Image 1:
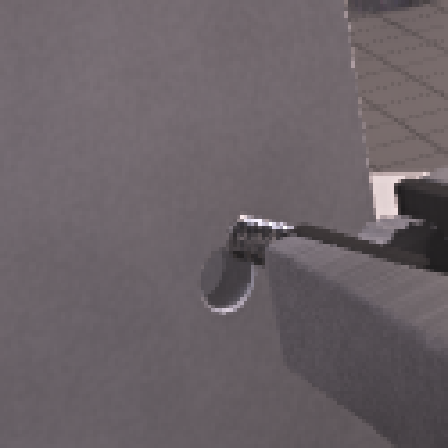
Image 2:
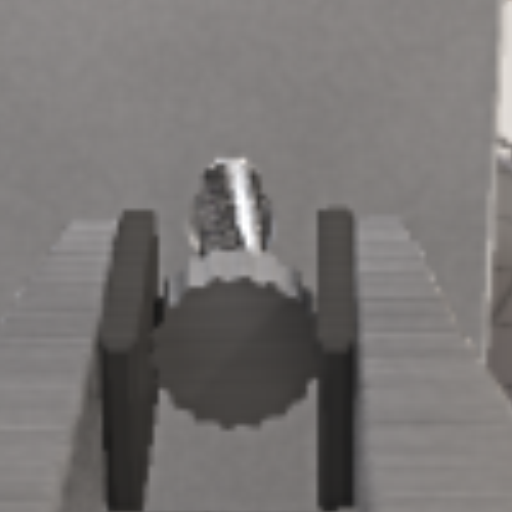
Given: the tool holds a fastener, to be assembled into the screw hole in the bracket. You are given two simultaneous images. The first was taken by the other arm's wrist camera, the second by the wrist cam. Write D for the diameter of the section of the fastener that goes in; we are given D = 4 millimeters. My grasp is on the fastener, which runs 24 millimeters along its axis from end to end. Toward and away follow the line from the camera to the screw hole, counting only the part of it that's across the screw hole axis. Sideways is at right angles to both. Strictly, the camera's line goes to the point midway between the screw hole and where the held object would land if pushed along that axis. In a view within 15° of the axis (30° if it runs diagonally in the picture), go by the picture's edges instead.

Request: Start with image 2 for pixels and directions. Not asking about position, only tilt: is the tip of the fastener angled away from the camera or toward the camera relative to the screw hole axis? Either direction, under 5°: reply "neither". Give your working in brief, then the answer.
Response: If it were straight, the fastener would be seen about 23° from end-on
It's seen about 23° from end-on
Its rear end leans 23 - 23 = 0°
Answer: neither
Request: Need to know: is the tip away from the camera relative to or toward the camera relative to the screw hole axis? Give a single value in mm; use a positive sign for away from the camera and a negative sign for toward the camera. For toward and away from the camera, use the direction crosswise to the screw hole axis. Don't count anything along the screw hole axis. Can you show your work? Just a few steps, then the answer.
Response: Image 2: tip at (230, 184), screw hole at (231, 224)
Image 1: tip at (243, 237), screw hole at (227, 278)
Let g be the gap along the axis, d the offset away from image 2's camera, and s the offset to the right in image 2
s ≈ -0.3 mm
In image 2 it looks -2.5 mm out along the axis: 0.41 g + 0.91 d = -2.5
In image 1 it looks 0.1 mm out along the axis: 0.57 g + 0.4 d + 0.71 s = 0.1
Solving: g = 3.6 mm, d = -4.4 mm
Answer: -4.4
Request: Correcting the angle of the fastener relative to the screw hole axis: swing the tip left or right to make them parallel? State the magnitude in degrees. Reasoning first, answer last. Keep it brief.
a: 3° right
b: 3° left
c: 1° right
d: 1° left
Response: Tip at (230, 184)
20 mm back along its center line: (235, 324)
If it were straight, that would be at (218, 322)
The difference has a component of 16.7 px right
At about 17.64 px/mm, that's 16.7 / 17.64 = 0.9 mm
Its rear end leans asin(0.9 / 20) = 3° that way, so its tip points left
Answer: a
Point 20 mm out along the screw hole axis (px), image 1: (357, 321)
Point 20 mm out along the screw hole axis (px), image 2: (219, 362)
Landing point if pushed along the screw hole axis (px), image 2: (232, 162)
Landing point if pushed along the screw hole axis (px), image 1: (221, 231)
